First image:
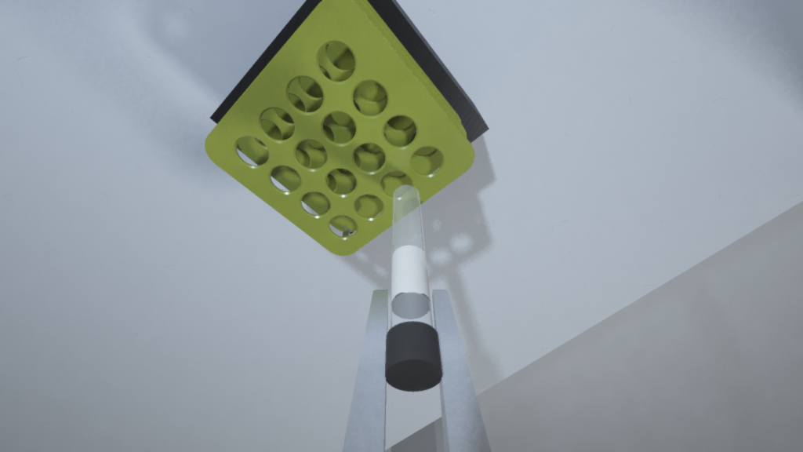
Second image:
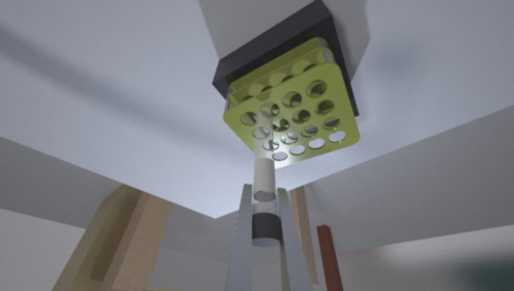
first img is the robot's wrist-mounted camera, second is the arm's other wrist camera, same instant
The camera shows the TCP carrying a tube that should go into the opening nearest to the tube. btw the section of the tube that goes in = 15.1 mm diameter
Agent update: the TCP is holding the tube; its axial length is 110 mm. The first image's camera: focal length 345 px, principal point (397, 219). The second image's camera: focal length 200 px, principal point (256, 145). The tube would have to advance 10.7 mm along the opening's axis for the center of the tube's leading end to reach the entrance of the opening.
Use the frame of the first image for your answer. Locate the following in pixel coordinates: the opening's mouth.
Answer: (396, 185)
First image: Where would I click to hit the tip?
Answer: (406, 195)
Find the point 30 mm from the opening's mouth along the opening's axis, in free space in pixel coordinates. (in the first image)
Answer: (396, 213)
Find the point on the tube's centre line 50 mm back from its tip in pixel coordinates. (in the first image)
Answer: (408, 252)
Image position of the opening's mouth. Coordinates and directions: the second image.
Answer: (269, 110)
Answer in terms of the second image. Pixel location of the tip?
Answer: (264, 116)
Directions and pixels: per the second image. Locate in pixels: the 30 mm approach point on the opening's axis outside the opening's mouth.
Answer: (270, 132)
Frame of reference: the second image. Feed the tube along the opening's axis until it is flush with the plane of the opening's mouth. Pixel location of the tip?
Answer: (264, 108)
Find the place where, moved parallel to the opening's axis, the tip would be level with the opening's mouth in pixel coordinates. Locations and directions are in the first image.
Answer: (405, 186)
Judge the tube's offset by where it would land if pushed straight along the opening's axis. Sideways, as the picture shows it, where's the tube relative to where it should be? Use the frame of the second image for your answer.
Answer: Too far left
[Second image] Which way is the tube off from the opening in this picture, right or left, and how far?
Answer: Left, 5 mm
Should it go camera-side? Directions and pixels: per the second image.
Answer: No.
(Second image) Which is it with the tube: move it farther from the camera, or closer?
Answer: Move it farther from the camera, 2 mm.
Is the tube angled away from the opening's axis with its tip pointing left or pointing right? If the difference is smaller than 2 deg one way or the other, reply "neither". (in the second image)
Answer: neither
